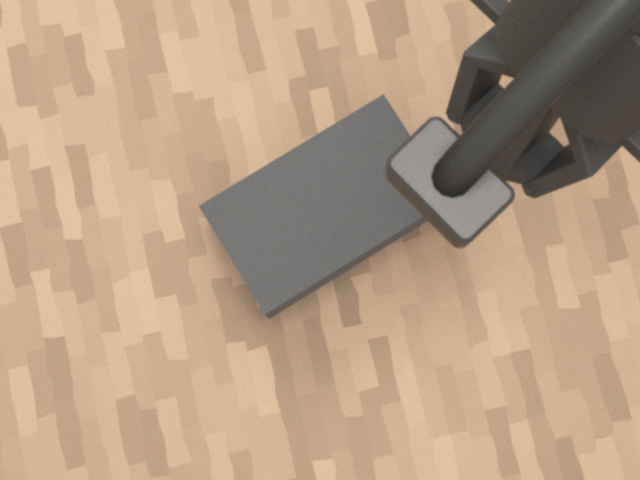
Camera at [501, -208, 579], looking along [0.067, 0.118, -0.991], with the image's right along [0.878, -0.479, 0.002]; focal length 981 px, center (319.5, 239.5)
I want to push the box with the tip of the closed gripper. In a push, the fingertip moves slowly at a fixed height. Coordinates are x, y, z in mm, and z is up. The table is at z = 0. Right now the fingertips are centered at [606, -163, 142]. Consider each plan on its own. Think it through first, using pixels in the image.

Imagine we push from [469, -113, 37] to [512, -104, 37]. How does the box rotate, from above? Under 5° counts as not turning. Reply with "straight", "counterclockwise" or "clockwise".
Center of mass: [324, 209]
Path: [185, 252] to [245, 201]
Looking along the push, its line passes 31 mm left of the center of mass.
Pushing on the left turns it clockwise.
Answer: clockwise

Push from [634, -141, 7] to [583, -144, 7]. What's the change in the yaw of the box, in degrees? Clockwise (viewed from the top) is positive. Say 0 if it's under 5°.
Center of mass: [324, 209]
Path: [460, 167] to [386, 212]
Looking along the push, its line passes 18 mm left of the center of mass.
Pushing on the left turns it clockwise.
Answer: 9
